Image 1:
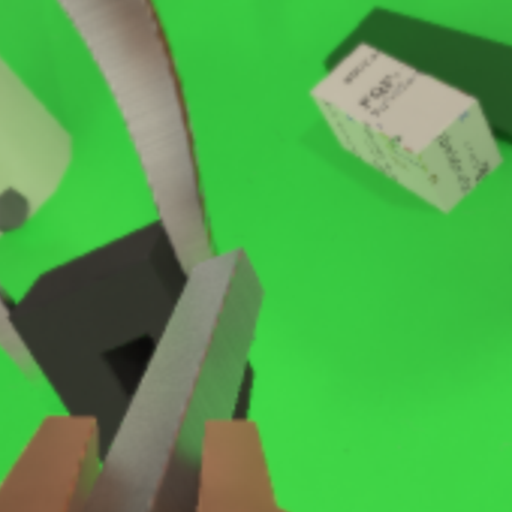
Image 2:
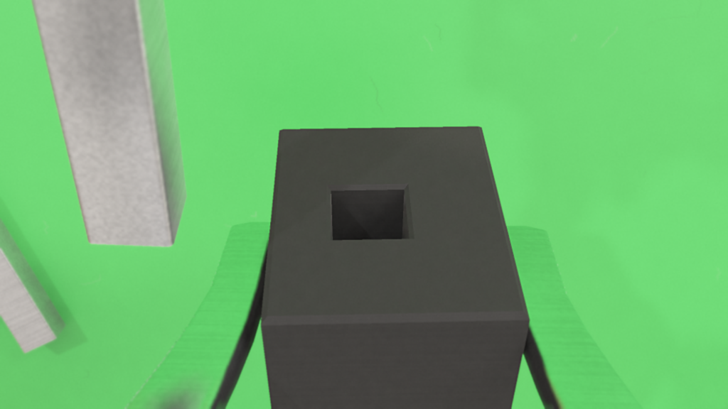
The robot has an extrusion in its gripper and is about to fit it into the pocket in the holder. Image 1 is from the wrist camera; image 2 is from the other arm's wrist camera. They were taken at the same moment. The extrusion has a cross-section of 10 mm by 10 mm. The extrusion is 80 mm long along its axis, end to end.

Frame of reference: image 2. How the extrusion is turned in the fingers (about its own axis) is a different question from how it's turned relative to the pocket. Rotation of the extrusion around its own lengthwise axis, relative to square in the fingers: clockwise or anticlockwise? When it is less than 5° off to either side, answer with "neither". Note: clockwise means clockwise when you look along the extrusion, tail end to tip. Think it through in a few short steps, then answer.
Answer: Across its tip, its midline runs from (97, 215) to (180, 218)
Square in the fingers, that would run from (106, 203) to (173, 230)
So it's rolled about 26° anticlockwise
So: anticlockwise
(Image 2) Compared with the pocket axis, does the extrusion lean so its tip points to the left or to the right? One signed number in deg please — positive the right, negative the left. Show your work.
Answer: Tip at (139, 217)
20 mm back along its center line: (114, 73)
If it were straight, that would be at (104, 73)
The difference has a component of 10.4 px to the right
At about 9.88 px/mm, that's 10.4 / 9.88 = 1.1 mm
Its tail end leans asin(1.1 / 20) = 3° that way, so its tip points to the left
So: -3
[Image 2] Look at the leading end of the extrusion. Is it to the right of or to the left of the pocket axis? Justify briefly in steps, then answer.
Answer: Tip at (139, 217), pocket at (368, 210)
Gap along the axis ≈ 10.4 mm
Pushed straight in, it lands at (154, 277)
Its miss has a component of 220.3 px to the left
Scale that way ≈ 7.42 px/mm
Offset = 220.3 / 7.42 = 29.7 mm
So: left
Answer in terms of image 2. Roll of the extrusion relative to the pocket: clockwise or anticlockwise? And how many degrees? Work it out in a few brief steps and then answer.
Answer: Across its tip, its midline runs from (97, 215) to (180, 218)
Matched to the pocket, that would run from (97, 216) to (181, 218)
So it's rolled about 2° clockwise
So: clockwise, 2°
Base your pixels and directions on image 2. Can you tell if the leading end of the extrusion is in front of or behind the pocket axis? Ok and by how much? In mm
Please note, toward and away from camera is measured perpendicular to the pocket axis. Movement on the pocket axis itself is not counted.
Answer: in front, 8.4 mm
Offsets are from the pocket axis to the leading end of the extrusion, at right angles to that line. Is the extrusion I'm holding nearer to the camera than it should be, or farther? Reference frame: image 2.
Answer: It's nearer than it should be.
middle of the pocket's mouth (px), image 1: (138, 367)
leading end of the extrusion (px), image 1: (229, 280)
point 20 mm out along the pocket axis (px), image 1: (118, 416)
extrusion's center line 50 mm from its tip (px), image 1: (176, 428)
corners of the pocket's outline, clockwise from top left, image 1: (102, 354), (148, 335), (174, 379), (128, 397)
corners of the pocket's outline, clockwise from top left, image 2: (330, 187), (404, 186), (409, 235), (330, 237)
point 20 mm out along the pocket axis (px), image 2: (369, 90)
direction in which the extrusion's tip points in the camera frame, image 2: [-0.05, 0.76, 0.64]
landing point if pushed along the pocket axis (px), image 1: (234, 260)
